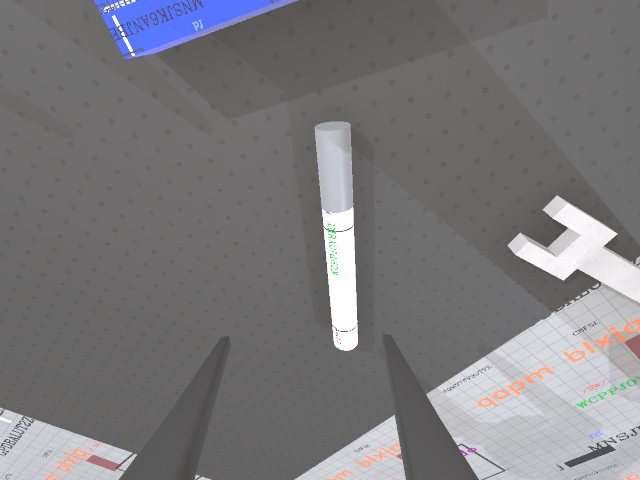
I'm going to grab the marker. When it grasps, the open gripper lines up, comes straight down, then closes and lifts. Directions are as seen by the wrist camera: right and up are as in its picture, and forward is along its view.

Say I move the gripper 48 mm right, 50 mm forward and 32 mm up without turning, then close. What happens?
A finger hits the marker on the way in.

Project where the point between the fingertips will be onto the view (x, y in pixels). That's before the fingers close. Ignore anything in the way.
(396, 256)

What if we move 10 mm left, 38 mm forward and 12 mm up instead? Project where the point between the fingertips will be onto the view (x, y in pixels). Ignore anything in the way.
(289, 294)

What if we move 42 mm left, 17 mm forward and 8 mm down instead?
(215, 346)

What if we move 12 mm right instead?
(334, 339)

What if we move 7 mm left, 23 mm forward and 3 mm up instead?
(293, 320)
